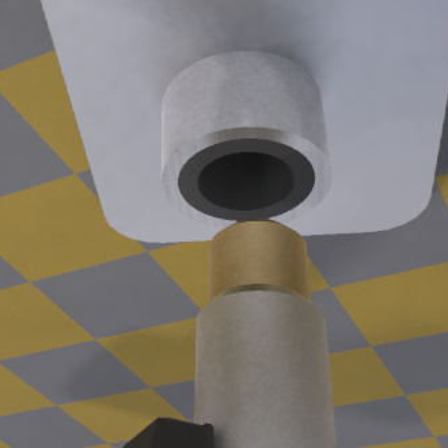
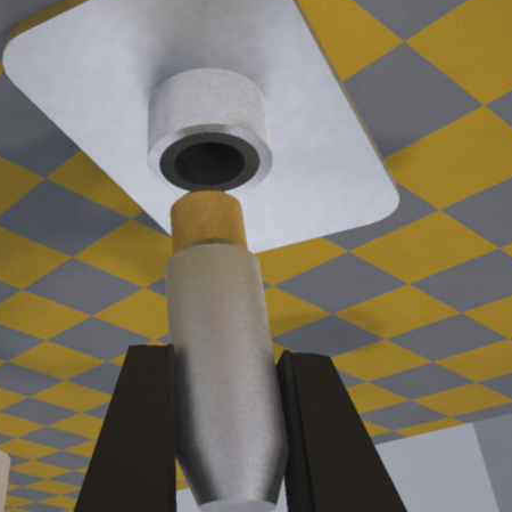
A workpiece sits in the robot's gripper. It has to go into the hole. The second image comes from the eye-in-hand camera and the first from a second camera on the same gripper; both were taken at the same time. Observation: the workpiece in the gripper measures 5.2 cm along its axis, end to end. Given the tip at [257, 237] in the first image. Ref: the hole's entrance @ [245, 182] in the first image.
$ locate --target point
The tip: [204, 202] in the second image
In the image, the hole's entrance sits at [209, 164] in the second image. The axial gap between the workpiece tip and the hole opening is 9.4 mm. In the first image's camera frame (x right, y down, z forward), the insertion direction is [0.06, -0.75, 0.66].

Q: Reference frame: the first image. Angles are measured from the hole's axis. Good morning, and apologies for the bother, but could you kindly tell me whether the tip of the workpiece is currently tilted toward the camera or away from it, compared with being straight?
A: Away
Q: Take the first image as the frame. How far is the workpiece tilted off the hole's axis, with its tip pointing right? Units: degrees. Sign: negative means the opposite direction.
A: 2
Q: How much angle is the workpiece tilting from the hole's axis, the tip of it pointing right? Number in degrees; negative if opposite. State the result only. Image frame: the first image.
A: 2
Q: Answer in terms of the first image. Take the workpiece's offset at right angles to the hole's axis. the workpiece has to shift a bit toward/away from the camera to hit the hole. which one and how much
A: toward, 1 mm
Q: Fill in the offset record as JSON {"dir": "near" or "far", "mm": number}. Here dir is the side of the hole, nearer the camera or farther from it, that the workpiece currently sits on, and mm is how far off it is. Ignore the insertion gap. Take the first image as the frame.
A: {"dir": "far", "mm": 1}
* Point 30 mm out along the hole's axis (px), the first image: [258, 370]
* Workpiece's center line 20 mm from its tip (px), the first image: [261, 366]
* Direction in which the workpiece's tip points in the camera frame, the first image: [0.09, -0.74, 0.67]
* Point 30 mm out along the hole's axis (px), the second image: [218, 302]
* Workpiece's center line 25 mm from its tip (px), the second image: [218, 326]
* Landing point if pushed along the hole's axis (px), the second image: [202, 163]
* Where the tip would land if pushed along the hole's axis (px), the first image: [253, 185]
